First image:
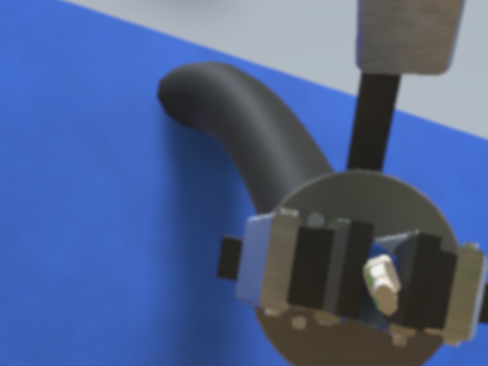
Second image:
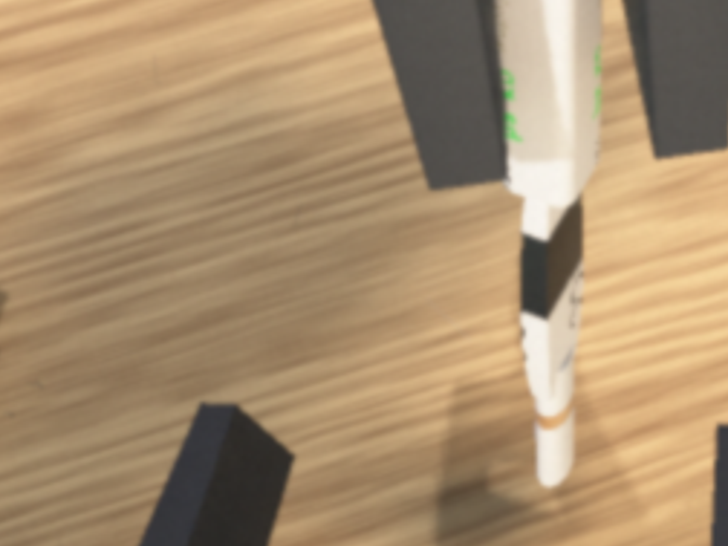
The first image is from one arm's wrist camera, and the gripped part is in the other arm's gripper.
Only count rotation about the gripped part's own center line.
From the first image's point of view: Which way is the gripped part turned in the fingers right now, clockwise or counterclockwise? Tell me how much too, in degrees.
Counterclockwise, 30°
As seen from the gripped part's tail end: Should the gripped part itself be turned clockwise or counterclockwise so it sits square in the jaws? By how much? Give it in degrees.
Counterclockwise, 30°
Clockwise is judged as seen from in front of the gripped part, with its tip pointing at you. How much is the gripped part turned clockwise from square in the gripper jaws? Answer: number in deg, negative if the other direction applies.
-30
